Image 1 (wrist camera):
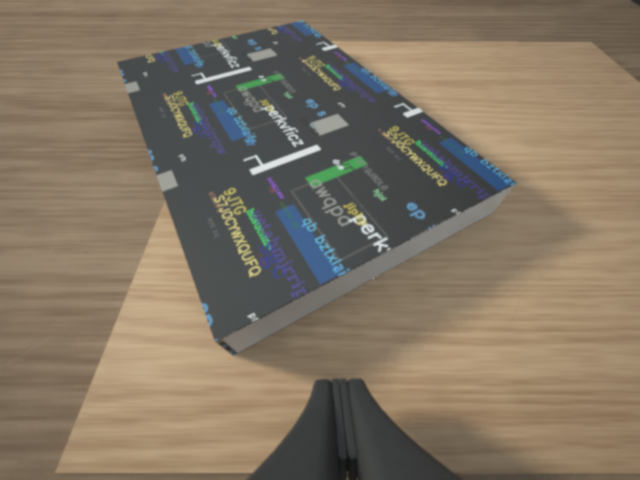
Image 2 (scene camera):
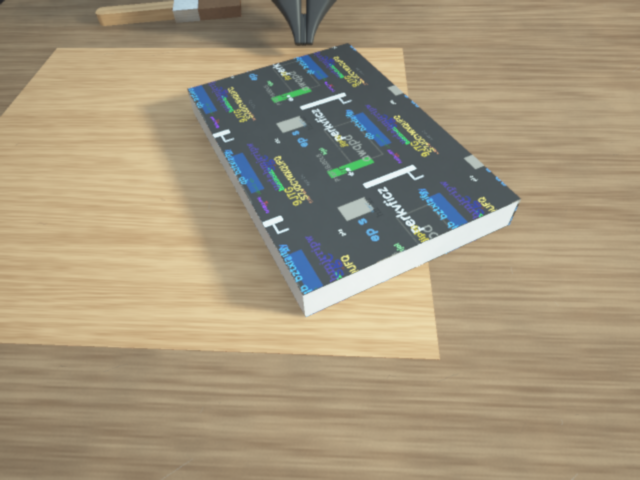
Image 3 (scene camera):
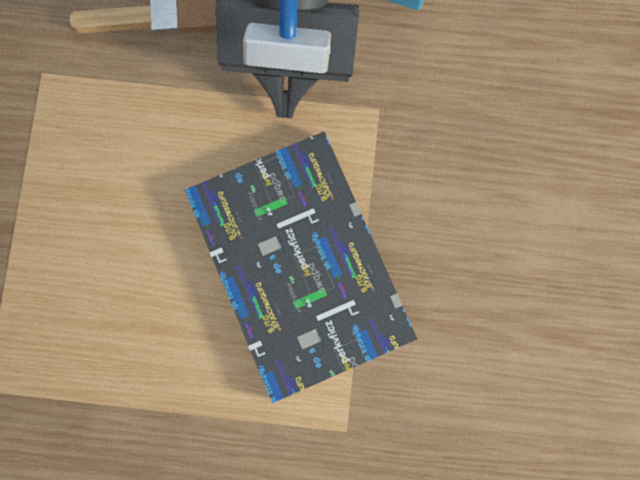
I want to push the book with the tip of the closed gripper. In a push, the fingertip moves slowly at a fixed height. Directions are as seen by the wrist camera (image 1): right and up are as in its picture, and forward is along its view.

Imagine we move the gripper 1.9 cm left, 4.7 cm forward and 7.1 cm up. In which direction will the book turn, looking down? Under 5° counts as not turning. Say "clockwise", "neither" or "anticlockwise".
neither
